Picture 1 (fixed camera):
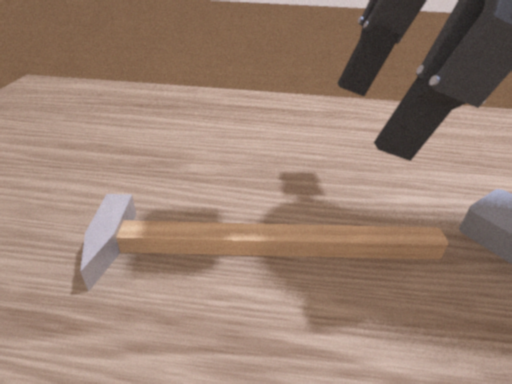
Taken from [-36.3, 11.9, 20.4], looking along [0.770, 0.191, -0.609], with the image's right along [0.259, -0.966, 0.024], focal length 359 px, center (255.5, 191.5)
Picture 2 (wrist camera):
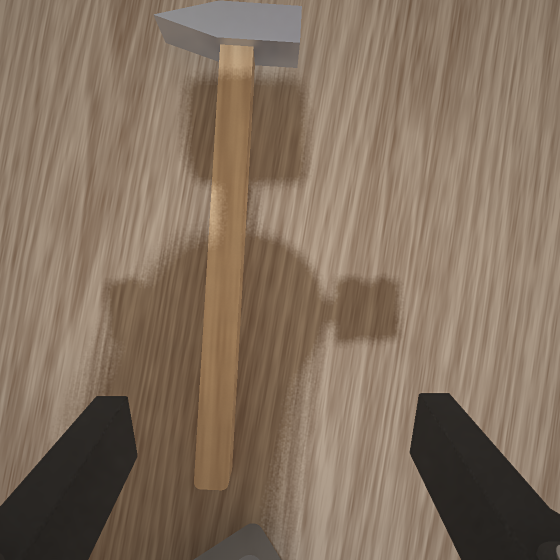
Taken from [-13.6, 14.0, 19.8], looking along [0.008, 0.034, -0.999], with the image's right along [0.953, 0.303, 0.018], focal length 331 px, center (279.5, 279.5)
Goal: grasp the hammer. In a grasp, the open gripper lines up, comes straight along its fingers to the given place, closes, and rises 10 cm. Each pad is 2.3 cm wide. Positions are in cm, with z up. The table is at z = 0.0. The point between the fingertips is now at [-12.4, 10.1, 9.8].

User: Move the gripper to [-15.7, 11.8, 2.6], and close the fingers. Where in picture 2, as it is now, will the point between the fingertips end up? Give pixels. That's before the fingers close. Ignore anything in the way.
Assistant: [222, 319]

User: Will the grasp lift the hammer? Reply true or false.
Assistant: false
